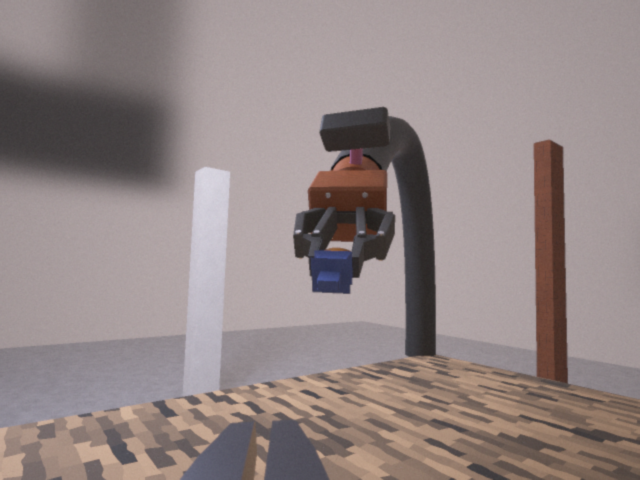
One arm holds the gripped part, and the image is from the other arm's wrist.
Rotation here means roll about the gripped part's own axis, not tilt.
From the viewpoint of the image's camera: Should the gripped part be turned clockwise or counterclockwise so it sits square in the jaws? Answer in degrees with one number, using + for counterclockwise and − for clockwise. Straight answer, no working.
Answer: 0

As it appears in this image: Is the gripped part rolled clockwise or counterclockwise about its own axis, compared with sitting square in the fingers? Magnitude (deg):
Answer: 0°
